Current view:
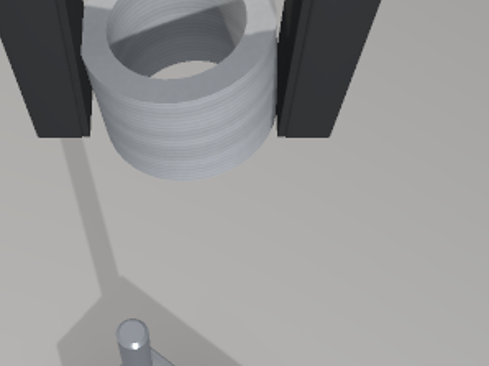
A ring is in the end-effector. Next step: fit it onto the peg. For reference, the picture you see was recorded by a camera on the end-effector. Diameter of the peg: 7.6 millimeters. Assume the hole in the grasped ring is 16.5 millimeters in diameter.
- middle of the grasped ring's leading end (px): (190, 109)
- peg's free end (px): (132, 332)
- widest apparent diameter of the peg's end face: 25 px
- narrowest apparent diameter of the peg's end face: 23 px
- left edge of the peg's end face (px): (119, 332)
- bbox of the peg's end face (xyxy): [119, 320, 144, 343]
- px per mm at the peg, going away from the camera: 4.1
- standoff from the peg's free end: 72 mm
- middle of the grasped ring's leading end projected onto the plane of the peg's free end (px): (187, 321)
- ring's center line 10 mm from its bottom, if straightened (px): (191, 53)

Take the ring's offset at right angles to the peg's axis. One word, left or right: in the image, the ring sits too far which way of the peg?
right

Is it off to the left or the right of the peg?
right

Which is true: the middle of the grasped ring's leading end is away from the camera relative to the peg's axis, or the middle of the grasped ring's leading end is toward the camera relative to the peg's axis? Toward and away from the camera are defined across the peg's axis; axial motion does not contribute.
away

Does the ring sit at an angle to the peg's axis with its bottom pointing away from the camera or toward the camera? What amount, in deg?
1° toward

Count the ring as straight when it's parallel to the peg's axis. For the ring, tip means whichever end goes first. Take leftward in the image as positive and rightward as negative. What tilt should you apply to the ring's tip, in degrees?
7°
